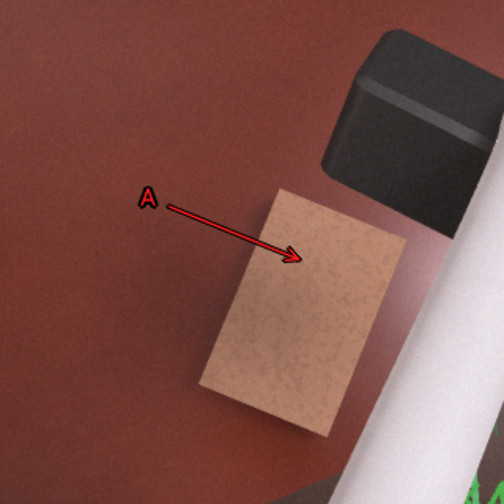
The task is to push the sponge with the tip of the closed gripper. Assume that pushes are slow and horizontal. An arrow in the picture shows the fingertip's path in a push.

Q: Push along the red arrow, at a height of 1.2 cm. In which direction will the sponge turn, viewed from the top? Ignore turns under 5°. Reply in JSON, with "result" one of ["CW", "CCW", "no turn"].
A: {"result": "CW"}
